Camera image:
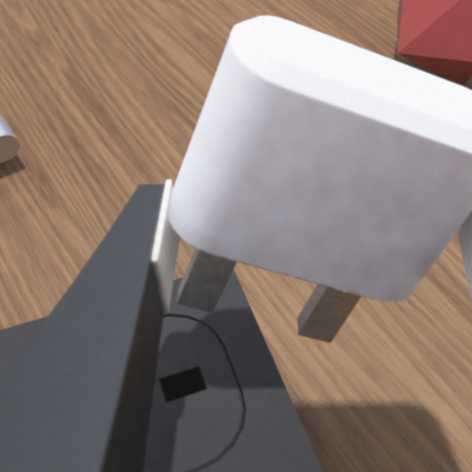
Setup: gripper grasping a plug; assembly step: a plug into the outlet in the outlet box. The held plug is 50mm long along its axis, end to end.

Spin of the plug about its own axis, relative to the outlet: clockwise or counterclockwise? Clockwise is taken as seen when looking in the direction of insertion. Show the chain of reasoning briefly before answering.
Across its tip, its midline runs from (176, 297) to (328, 336)
Matched to the outlet, that would run from (179, 321) to (322, 313)
So it's rolled about 22° clockwise
Answer: clockwise

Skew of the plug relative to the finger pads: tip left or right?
left

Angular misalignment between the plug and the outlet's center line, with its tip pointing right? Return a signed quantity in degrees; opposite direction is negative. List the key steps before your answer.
Tip at (255, 317)
50 mm back along its center line: (383, 78)
If it were straight, that would be at (244, 76)
The difference has a component of 143.5 px right
At about 7.54 px/mm, that's 143.5 / 7.54 = 19.0 mm
Its top leans asin(19.0 / 50) = 22° that way, so its tip points left
Answer: -22

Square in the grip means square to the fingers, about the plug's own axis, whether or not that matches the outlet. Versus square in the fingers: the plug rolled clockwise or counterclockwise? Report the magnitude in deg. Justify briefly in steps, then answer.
Across its tip, its midline runs from (176, 297) to (328, 336)
Square in the fingers, that would run from (177, 295) to (328, 337)
So it's rolled about 1° counterclockwise
Answer: counterclockwise, 1 degree

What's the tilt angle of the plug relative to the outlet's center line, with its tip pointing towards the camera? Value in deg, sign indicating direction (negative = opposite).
1

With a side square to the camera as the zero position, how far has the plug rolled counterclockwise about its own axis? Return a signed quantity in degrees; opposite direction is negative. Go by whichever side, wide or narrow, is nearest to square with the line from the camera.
20

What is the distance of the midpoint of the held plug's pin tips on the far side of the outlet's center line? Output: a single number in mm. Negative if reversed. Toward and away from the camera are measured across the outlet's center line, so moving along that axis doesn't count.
6.2

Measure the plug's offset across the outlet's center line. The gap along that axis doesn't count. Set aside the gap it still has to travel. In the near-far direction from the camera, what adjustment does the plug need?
Move it nearer the camera.

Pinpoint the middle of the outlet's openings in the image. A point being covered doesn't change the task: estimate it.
(120, 404)

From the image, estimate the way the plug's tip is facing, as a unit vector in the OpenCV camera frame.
[-0.38, 0.72, 0.58]

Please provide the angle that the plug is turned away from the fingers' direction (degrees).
96 degrees

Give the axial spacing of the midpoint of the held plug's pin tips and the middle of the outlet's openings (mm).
8.8 mm

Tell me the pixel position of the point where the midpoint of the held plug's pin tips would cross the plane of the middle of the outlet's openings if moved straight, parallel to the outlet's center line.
(256, 346)
